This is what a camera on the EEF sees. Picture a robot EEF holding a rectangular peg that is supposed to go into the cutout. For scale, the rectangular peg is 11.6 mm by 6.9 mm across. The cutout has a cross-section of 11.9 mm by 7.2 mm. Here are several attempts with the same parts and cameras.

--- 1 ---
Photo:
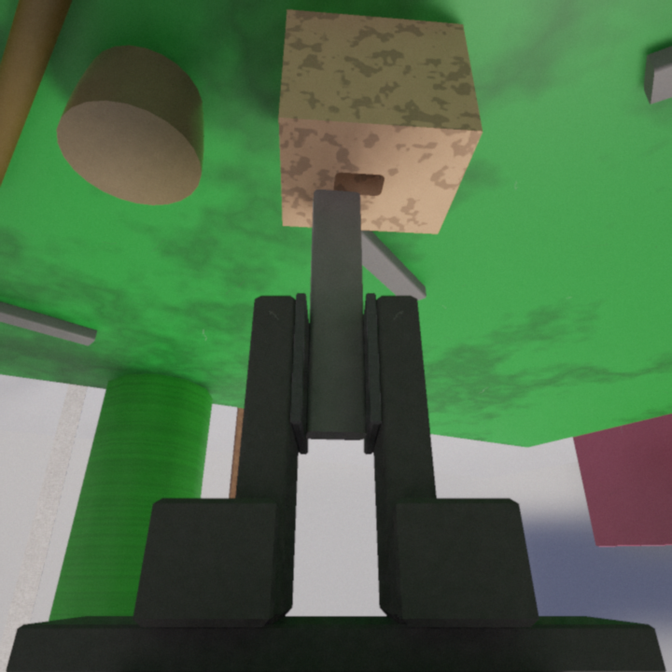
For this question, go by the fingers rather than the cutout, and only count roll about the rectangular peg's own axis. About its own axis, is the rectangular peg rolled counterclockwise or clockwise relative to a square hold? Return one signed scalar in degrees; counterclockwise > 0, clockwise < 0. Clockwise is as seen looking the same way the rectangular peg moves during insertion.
-6.2
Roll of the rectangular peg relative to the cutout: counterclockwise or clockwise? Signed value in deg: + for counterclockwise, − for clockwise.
-1.7
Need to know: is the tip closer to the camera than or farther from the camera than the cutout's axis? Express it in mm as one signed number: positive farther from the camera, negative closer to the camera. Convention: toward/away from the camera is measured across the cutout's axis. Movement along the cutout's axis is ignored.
+5
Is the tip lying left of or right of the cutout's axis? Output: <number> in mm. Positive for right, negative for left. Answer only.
-6
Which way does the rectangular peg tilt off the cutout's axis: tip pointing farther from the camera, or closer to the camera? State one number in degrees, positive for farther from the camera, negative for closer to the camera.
-0.2

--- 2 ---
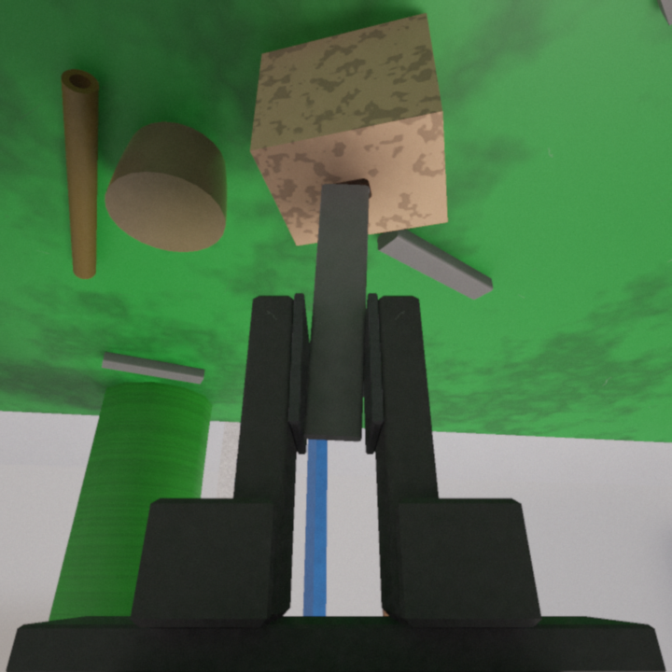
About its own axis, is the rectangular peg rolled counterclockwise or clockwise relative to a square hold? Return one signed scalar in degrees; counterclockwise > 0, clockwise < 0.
+0.2
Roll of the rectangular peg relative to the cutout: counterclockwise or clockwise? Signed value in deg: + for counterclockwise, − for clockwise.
-13.5
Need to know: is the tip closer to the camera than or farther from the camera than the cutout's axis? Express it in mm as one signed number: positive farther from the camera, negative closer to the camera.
-1
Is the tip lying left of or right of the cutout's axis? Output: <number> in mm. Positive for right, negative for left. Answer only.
0
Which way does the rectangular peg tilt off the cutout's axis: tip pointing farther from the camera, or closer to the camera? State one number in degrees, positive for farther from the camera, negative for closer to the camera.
-7.0

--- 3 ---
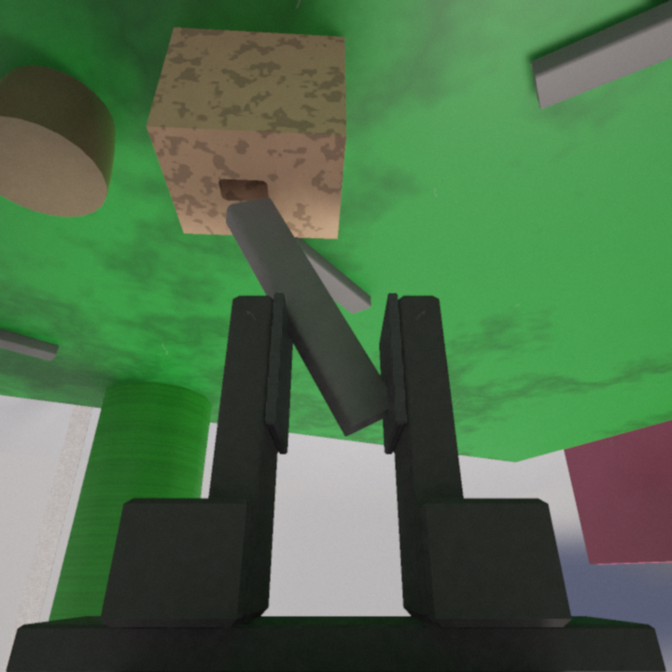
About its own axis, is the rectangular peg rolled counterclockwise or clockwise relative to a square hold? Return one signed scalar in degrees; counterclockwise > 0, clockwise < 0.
-17.2
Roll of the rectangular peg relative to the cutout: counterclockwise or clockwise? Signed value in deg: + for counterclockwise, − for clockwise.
-13.0
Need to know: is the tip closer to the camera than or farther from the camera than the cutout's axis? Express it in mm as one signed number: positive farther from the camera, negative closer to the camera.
+1
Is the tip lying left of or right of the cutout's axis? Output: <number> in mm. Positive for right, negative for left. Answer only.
+2

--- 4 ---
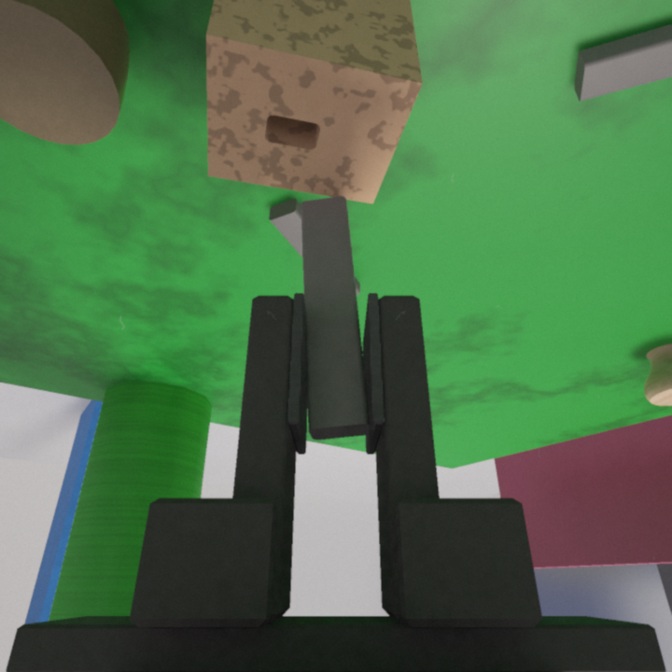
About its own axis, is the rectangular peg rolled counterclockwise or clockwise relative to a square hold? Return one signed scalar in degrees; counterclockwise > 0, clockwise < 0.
+7.0
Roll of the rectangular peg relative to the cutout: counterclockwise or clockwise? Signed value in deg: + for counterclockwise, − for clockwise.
+19.9
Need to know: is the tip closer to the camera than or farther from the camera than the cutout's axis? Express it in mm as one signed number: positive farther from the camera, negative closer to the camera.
+18
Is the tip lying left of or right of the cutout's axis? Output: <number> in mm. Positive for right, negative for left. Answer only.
+8
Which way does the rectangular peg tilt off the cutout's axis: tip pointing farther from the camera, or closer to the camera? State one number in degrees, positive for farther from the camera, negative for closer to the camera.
+2.0
